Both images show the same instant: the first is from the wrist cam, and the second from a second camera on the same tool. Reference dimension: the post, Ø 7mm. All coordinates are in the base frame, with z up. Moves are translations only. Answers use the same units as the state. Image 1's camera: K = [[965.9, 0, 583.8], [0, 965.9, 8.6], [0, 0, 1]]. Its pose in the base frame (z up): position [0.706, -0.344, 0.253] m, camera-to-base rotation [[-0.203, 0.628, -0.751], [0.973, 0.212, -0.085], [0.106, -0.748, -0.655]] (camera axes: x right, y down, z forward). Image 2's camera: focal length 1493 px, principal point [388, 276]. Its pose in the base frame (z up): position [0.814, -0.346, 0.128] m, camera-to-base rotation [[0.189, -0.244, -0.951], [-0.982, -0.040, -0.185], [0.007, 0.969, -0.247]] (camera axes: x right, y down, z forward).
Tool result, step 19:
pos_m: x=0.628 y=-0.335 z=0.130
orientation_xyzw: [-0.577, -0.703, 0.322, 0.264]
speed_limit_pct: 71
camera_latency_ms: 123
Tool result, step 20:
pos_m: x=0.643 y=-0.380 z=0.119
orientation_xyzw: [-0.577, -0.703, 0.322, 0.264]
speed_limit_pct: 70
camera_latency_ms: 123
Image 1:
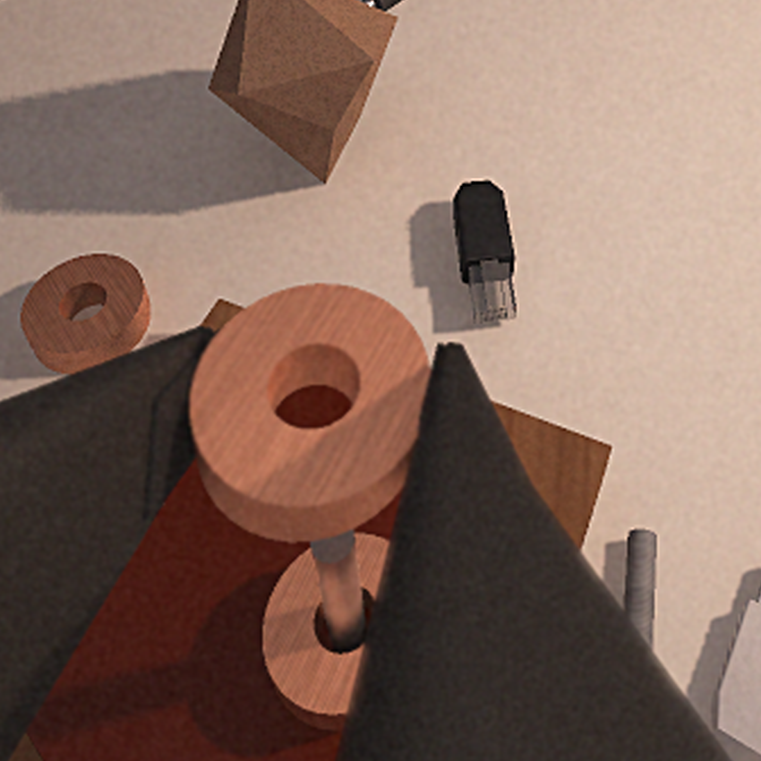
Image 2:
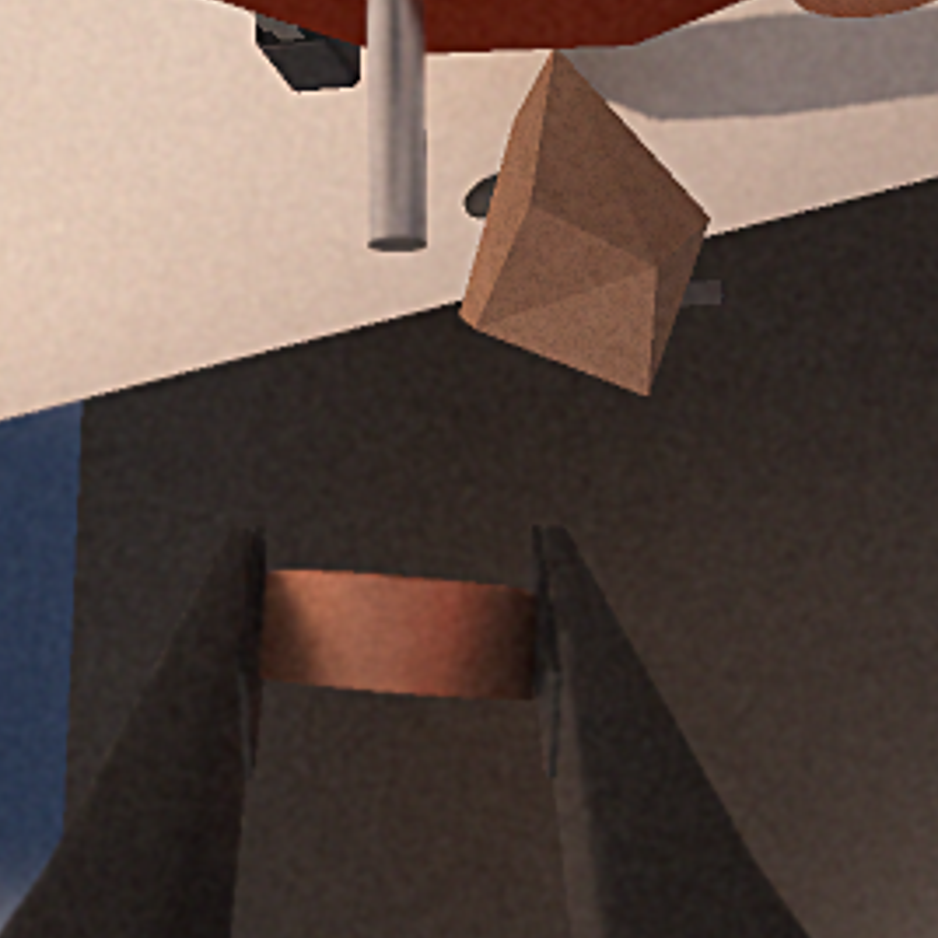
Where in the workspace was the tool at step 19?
x=0.628 y=-0.335 z=0.130
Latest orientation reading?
[-0.577, -0.703, 0.322, 0.264]
